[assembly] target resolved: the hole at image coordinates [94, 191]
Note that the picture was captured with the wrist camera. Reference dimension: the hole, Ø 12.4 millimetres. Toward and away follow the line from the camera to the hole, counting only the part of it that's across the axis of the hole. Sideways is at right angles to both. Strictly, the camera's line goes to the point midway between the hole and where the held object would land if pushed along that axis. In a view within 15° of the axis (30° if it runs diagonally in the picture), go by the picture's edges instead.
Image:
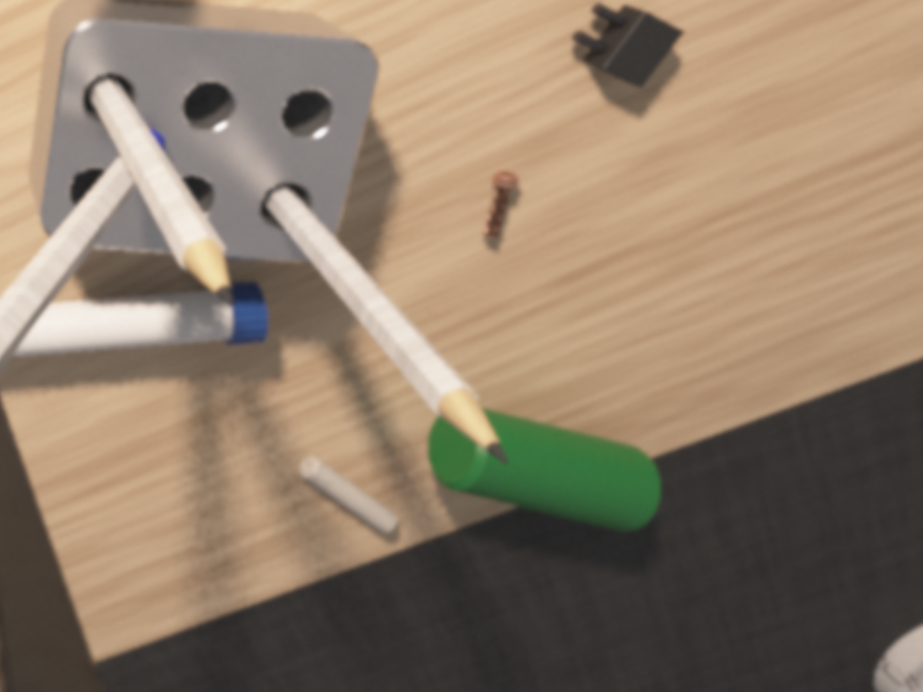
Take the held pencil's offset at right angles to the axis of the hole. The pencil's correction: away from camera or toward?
Away from the camera.
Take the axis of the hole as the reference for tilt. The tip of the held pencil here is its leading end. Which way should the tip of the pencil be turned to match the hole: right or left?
Left
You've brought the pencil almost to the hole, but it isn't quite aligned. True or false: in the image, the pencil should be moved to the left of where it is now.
True
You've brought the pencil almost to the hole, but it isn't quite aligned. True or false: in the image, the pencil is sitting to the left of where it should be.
False
